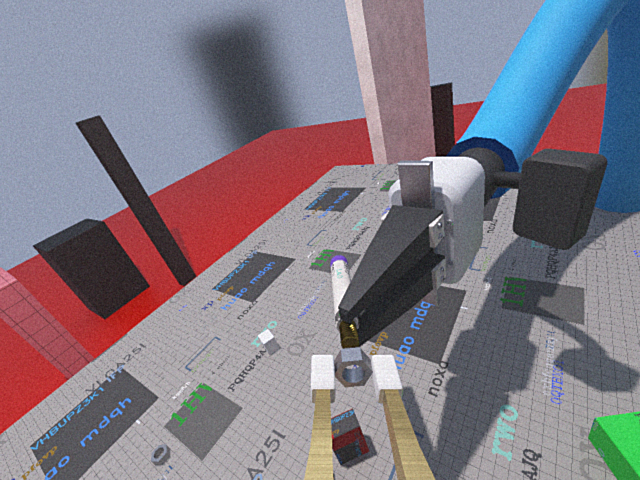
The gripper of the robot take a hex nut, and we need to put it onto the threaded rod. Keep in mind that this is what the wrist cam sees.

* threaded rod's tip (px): (350, 344)
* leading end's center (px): (351, 360)
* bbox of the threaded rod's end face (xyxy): [341, 337, 359, 351]
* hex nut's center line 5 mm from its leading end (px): (352, 368)
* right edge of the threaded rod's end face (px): (359, 343)
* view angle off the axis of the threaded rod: 41.3°
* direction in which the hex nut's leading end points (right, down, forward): [-0.01, -0.39, 0.92]

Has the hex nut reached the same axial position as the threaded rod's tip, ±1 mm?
no
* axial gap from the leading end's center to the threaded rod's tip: 11.2 mm
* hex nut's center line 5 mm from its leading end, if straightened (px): (352, 368)
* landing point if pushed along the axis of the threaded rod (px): (349, 344)
